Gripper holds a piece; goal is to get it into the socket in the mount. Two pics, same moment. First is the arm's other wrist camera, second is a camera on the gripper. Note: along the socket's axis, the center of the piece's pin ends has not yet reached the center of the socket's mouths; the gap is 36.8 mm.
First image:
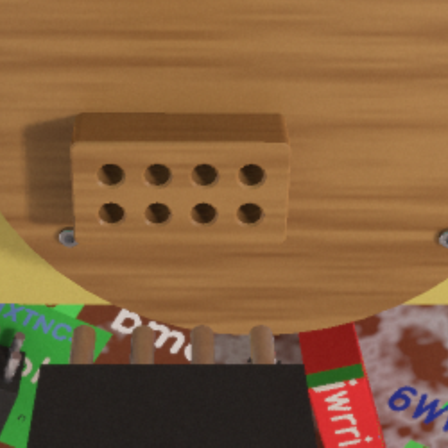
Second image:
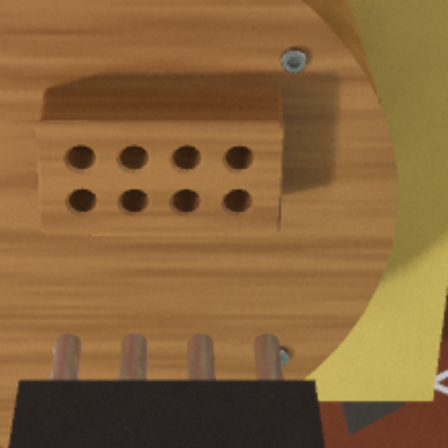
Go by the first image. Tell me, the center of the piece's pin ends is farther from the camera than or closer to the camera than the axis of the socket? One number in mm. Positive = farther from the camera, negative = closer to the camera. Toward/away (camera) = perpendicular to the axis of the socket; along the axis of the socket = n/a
-0.1
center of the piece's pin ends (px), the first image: [172, 356]
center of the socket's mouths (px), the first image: [180, 195]
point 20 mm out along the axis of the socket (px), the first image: [180, 274]
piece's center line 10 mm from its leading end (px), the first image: [172, 414]
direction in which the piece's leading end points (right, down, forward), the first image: [-0.01, -0.39, 0.92]
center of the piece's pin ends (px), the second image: [167, 368]
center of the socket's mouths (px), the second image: [160, 181]
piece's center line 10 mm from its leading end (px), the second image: [167, 436]
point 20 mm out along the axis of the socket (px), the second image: [159, 272]
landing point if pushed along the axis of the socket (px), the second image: [168, 181]
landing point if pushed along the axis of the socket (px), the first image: [173, 195]
